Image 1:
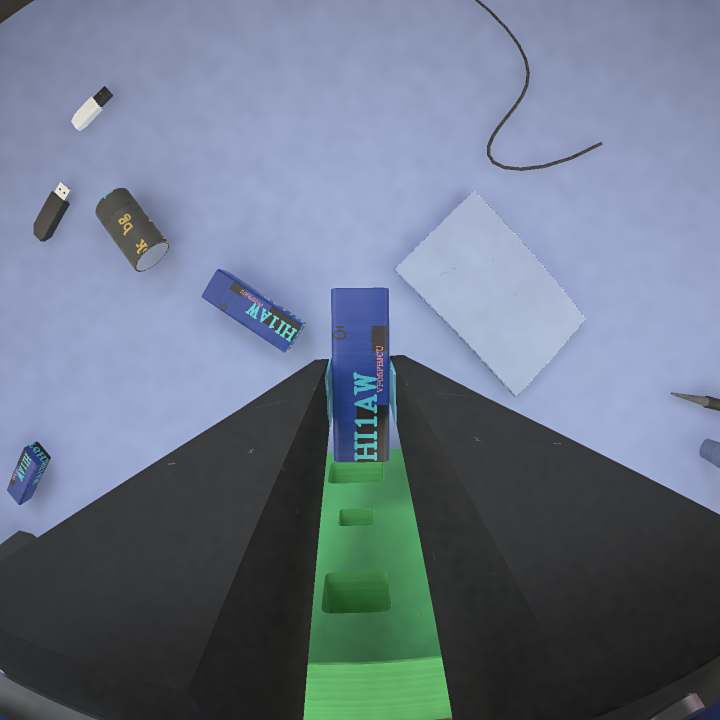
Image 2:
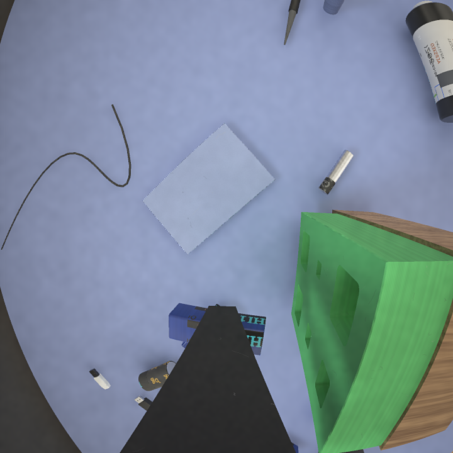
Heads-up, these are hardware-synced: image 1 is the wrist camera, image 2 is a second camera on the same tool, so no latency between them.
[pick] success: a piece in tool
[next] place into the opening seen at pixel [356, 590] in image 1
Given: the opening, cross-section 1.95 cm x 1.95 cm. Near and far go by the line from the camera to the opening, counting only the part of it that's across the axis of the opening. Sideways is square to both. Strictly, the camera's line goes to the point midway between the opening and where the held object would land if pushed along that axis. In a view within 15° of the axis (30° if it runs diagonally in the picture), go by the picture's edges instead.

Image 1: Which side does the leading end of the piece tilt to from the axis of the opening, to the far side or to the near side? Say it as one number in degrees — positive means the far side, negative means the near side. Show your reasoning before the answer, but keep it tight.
If it were straight, the piece would be seen about 69° from end-on
It's seen about 73° from end-on
Its back end leans 73 - 69 = 4° to the far side, so its leading end points to the near side
So: -4
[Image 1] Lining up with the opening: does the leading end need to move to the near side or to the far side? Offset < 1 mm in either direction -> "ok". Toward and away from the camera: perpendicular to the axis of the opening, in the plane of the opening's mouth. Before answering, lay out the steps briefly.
Image 1: leading end at [361, 454], opening at [356, 590]
Image 2: leading end at [263, 335], opening at [321, 384]
Let g be the gap along the axis, d the offset away from image 1's camera, and s the offset to the right in image 1
s ≈ 4.3 mm
In image 1 it looks 47.5 mm out along the axis: 0.75 g + 0.66 d - 0.02 s = 47.5
In image 2 it looks -29.8 mm across the axis (down is positive): -0.68 d - 0.73 s = -29.8
Solving: g = 28.9 mm, d = 39.2 mm
So: Near side
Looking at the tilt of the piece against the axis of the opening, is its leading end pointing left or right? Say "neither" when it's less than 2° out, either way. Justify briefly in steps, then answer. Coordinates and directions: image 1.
Leading end at [361, 454]
50 mm back along its center line: [360, 311]
If it were straight, that would be at [353, 311]
The difference has a component of 6.6 px right
At about 2.97 px/mm, that's 6.6 / 2.97 = 2.2 mm
Its back end leans asin(2.2 / 50) = 3° that way, so its leading end points left
So: Left
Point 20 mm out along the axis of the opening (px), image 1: [352, 537]
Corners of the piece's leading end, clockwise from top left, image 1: [336, 447], [386, 446], [389, 462], [333, 462]
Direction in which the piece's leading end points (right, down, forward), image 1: [0.01, 1.00, 0.05]
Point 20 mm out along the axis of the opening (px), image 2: [281, 384]
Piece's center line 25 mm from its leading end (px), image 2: [222, 329]
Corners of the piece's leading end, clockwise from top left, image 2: [266, 315], [264, 331], [260, 356], [262, 339]
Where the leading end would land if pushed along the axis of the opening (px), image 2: [310, 336]
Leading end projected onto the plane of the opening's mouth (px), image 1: [365, 524]
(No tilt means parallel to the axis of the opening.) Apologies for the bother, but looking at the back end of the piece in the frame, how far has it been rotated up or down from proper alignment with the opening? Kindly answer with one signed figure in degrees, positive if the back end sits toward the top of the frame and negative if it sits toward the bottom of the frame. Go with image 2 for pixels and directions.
+5°
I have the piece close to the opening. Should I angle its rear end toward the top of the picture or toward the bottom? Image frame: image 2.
Bottom
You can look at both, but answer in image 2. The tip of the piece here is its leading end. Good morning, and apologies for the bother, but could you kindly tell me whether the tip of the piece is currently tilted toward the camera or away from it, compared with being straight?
Toward
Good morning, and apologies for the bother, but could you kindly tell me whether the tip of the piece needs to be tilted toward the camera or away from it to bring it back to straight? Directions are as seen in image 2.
Away
